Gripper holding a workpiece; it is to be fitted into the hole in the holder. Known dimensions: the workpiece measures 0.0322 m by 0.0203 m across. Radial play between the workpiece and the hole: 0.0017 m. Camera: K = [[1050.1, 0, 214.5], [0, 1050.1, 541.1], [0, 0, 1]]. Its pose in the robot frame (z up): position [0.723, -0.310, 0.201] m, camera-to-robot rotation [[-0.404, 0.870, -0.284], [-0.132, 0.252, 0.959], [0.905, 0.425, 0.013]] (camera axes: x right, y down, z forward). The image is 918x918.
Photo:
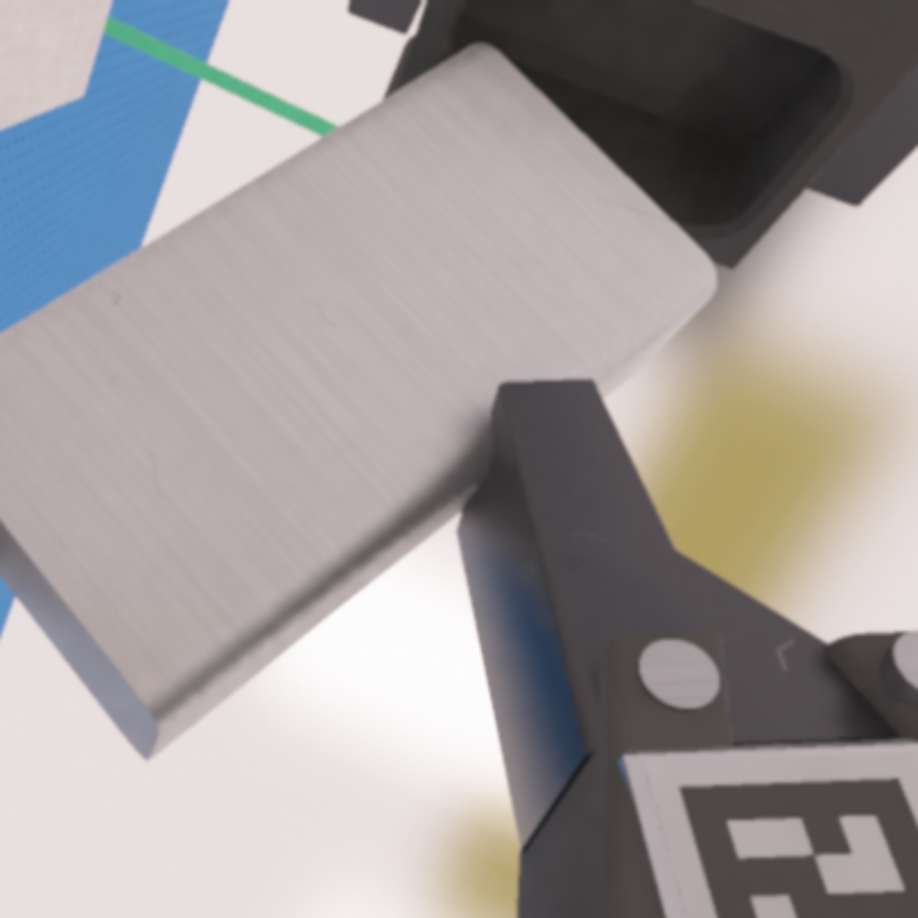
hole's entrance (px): (613, 103)
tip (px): (550, 220)
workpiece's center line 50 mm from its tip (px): (143, 507)
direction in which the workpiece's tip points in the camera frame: [0.77, -0.57, 0.30]
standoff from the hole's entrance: 13.6 mm
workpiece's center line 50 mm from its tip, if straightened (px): (384, 683)
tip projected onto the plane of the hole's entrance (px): (586, 122)
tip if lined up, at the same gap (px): (578, 203)

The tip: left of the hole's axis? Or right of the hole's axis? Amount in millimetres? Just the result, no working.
left, 1.9 mm

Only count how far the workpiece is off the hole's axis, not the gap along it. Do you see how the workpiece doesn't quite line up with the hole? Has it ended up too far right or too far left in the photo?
It's ended up too far left.

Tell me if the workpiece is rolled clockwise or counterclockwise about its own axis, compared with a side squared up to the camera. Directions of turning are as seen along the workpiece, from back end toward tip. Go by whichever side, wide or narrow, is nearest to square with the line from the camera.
counterclockwise

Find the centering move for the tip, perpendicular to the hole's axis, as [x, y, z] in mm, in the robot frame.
[-0.3, -3.4, 1.1]

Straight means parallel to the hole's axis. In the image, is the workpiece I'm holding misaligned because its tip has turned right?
Yes

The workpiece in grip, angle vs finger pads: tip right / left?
right

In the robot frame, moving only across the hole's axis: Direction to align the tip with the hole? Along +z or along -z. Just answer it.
+z

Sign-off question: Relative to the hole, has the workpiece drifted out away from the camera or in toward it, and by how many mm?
Out away from the camera, 3.0 mm

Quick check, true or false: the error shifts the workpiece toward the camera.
False

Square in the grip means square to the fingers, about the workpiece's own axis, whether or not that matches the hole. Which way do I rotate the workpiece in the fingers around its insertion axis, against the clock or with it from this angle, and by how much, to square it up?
Against the clock, 12.1°

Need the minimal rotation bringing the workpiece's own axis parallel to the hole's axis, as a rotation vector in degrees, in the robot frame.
[-3, -28, -2]

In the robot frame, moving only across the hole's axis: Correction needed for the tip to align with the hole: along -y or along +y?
-y

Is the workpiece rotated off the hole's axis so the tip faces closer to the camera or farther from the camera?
farther

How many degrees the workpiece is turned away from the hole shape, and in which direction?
2.3° clockwise
